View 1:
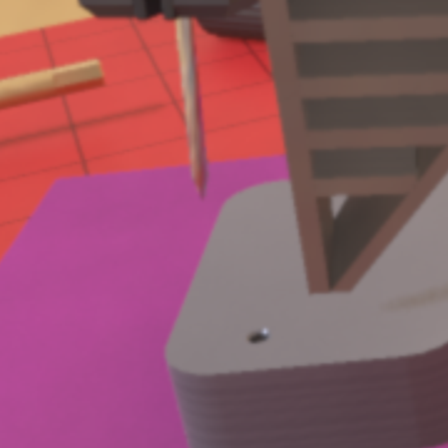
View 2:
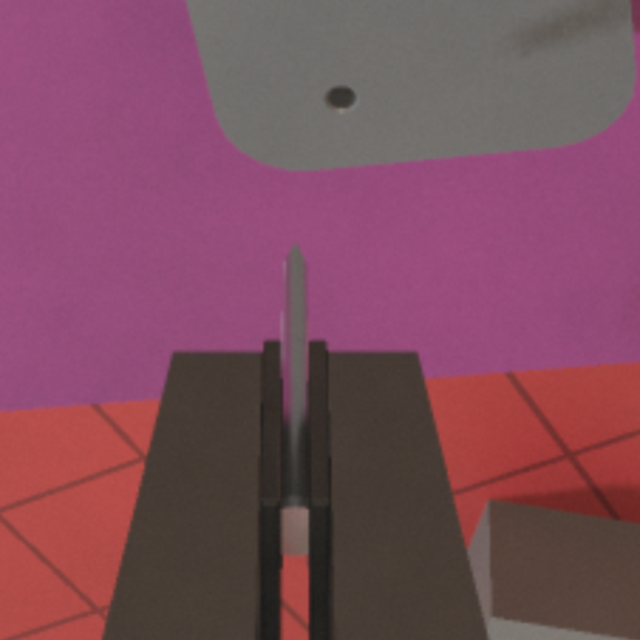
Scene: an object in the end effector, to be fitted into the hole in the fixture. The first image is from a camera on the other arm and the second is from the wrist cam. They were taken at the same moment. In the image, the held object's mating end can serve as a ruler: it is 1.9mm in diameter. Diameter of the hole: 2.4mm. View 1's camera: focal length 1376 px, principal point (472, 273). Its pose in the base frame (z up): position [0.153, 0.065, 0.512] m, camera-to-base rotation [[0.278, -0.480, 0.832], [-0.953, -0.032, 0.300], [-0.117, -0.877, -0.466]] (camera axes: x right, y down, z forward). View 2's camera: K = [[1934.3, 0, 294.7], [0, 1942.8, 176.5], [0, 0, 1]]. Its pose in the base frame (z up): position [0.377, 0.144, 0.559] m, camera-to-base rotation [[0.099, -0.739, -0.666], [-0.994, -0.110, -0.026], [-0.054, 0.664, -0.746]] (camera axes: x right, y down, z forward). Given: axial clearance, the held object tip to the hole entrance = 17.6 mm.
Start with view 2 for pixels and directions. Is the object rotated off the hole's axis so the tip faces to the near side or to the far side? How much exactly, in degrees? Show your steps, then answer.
Tip at (295, 244)
30 mm back along its center line: (295, 508)
If it were straight, that would be at (270, 562)
The difference has a component of 49.6 px to the near side
At about 9.67 px/mm, that's 49.6 / 9.67 = 5.1 mm
Its tail end leans asin(5.1 / 30) = 10° that way, so its tip points to the far side
So: far side, 10 degrees
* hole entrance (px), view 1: (258, 336)
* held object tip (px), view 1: (202, 200)
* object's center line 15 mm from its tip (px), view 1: (189, 65)
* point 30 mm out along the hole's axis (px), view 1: (204, 93)
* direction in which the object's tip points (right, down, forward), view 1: [0.03, 0.94, 0.33]
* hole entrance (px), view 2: (341, 99)
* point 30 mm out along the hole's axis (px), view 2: (327, 364)
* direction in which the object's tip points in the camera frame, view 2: [0.00, -0.53, 0.85]
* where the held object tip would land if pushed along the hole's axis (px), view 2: (306, 99)
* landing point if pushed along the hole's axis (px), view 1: (234, 336)
